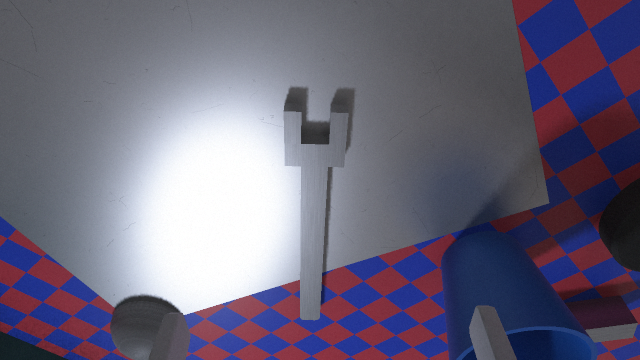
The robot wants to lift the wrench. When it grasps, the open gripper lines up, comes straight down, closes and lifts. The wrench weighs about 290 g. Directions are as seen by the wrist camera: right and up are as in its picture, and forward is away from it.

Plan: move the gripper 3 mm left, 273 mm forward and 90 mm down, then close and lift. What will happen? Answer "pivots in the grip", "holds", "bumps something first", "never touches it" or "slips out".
never touches it

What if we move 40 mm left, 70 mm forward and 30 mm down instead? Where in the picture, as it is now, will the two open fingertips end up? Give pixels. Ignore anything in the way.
(138, 342) and (309, 339)

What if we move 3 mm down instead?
(186, 337) and (472, 331)

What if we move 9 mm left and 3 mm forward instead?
(155, 319) and (432, 313)

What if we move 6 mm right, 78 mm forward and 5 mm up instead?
(258, 251) and (423, 247)
